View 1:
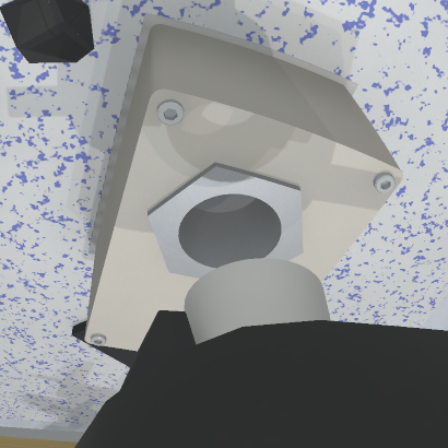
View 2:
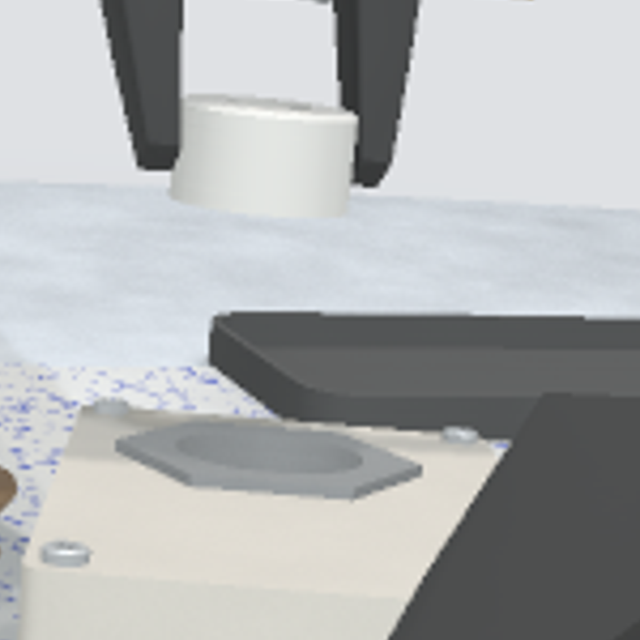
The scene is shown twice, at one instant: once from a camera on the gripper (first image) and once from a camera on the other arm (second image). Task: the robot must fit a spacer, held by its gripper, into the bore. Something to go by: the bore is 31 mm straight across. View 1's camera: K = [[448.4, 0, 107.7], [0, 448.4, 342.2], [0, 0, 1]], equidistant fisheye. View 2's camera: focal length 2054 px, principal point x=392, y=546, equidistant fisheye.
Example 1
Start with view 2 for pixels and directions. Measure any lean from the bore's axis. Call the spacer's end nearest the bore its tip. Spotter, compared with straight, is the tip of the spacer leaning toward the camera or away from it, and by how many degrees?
Away from the camera, 2.4°
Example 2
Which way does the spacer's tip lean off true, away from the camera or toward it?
Away
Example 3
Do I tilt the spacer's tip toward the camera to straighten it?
Yes.
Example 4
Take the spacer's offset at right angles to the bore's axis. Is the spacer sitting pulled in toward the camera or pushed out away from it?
Pushed out away from the camera, 16.4 mm.
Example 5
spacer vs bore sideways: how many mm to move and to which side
5.7 mm, right
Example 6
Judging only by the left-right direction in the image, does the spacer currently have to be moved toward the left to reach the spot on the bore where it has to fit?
No
